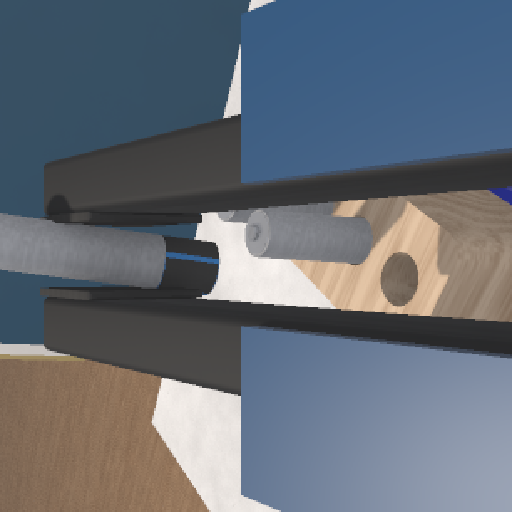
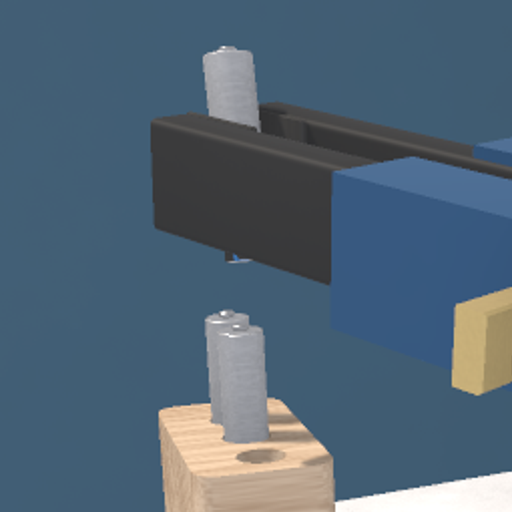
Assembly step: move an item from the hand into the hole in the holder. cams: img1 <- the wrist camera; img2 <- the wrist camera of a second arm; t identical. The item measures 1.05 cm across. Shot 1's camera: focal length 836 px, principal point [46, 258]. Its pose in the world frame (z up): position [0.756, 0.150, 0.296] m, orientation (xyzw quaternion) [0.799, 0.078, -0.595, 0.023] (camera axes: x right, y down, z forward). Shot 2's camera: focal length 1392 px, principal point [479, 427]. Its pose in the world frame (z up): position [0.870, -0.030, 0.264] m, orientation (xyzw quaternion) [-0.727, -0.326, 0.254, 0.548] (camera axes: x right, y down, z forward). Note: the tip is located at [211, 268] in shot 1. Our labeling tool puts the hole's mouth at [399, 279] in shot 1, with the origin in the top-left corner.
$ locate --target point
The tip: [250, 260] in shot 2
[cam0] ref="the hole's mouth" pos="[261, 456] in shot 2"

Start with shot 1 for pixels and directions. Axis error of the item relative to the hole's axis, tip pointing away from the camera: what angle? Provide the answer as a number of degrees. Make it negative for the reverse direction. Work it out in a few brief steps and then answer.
If it were straight, the item would be seen about 62° from end-on
It's seen about 71° from end-on
Its rear end leans 71 - 62 = 9° further from the camera, so its tip points nearer to the camera
Answer: -9
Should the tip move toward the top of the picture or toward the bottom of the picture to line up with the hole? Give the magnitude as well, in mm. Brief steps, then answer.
Tip at [211, 268], hole at [399, 279]
Gap along the axis ≈ 44.2 mm
Pushed straight in, it lands at [400, 280]
Its miss has a component of 1.1 px toward the bottom of the picture
Scale that way ≈ 4.77 px/mm
Offset = 1.1 / 4.77 = 0.2 mm
Answer: Up, 0.2 mm
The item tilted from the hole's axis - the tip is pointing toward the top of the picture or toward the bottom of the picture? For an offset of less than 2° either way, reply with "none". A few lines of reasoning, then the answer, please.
Tip at [211, 268]
30 mm back along its center line: [59, 249]
If it were straight, that would be at [65, 260]
The difference has a component of 10.8 px toward the top of the picture
At about 5.35 px/mm, that's 10.8 / 5.35 = 2.0 mm
Its rear end leans asin(2.0 / 30) = 4° that way, so its tip points toward the bottom of the picture
Answer: Down
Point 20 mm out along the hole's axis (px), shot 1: [317, 274]
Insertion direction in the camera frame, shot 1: [0.96, 0.06, 0.29]
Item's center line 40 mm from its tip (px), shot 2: [229, 72]
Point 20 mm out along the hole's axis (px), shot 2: [256, 369]
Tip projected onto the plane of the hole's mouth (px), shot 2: [261, 456]
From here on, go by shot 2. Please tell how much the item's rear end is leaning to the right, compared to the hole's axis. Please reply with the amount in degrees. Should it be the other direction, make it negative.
-3
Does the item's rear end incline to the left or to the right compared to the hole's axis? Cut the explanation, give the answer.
Left
